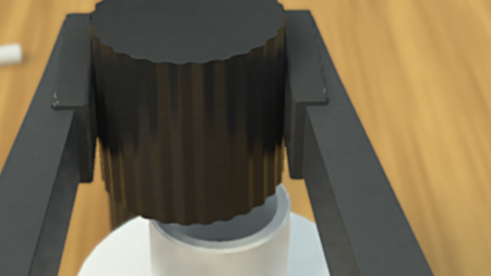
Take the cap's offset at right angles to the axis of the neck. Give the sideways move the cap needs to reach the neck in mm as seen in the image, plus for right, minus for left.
+4.2 mm

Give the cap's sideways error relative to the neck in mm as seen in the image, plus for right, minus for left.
-4.2 mm

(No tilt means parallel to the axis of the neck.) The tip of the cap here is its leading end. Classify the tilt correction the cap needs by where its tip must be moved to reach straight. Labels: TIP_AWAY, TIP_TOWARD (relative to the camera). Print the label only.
TIP_AWAY

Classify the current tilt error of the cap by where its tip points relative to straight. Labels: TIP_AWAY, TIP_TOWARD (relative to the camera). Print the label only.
TIP_TOWARD
